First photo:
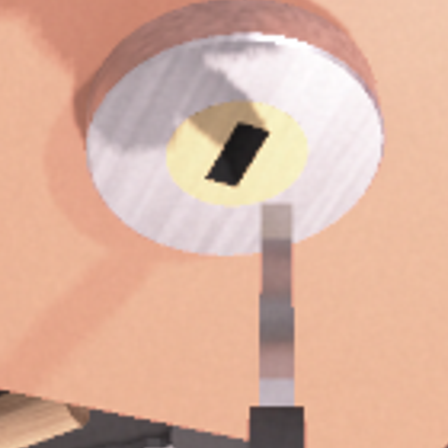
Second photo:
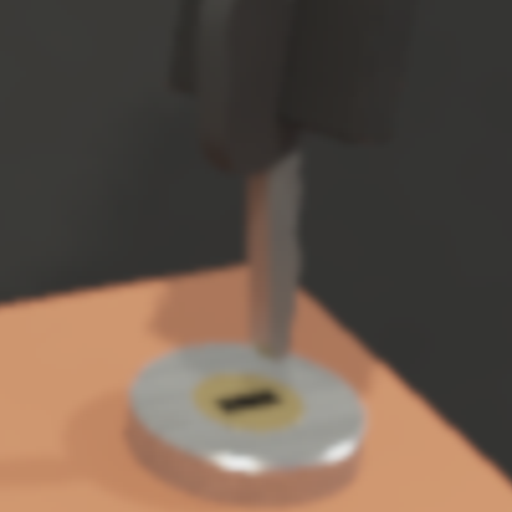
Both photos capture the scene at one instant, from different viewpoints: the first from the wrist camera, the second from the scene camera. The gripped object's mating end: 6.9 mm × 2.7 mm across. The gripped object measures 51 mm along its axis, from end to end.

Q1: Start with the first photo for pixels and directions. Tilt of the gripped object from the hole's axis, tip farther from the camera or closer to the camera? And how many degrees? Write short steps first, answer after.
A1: Tip at (276, 211)
20 mm back along its center line: (276, 408)
If it were straight, that would be at (301, 400)
The difference has a component of 6.0 px farther from the camera
At about 8.1 px/mm, that's 6.0 / 8.1 = 0.7 mm
Its tail end leans asin(0.7 / 20) = 2° that way, so its tip points closer to the camera
Answer: closer, 2°
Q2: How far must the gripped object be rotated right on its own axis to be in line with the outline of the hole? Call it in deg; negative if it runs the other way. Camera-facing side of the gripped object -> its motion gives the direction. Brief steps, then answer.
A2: Across its tip, its midline runs from (261, 211) to (292, 211)
Matched to the hole, that would run from (262, 206) to (290, 215)
So it's rolled about 26° left
Answer: +26
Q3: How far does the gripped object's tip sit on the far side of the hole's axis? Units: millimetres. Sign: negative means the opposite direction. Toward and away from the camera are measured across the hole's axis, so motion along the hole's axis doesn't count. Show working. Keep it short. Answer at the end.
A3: The first photo: tip at (276, 211), hole at (237, 154)
The second photo: tip at (274, 355), hole at (248, 402)
Let g be the gap along the axis, d the offset away from the first photo's camera, and s the offset to the right in the first photo
s ≈ 2.9 mm
In the first photo it looks 5.2 mm out along the axis: 0.68 g + 0.73 d - 0.01 s = 5.2
In the second photo it looks 5.4 mm out along the axis: 0.87 g - 0.44 d - 0.22 s = 5.4
Solving: g = 7.2 mm, d = 0.5 mm
Answer: +0.5
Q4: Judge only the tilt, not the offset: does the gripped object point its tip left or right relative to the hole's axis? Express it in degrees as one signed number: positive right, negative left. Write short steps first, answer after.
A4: Tip at (276, 211)
20 mm back along its center line: (276, 408)
If it were straight, that would be at (301, 400)
The difference has a component of 25.7 px left
At about 13.19 px/mm, that's 25.7 / 13.19 = 1.9 mm
Its tail end leans asin(1.9 / 20) = 5° that way, so its tip points right
Answer: +5
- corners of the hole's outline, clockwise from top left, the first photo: (238, 120), (271, 130), (236, 187), (204, 178)
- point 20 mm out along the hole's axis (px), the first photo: (255, 326)
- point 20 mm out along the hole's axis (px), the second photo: (267, 243)
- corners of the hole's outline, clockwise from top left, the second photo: (212, 400), (269, 389), (283, 403), (226, 414)
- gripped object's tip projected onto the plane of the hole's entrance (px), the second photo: (267, 412)
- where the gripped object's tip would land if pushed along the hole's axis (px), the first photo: (269, 155)
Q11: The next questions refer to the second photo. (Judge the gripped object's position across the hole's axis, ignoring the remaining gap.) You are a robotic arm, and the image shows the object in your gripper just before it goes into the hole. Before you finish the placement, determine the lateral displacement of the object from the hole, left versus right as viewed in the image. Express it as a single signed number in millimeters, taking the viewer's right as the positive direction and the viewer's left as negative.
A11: +2.3 mm
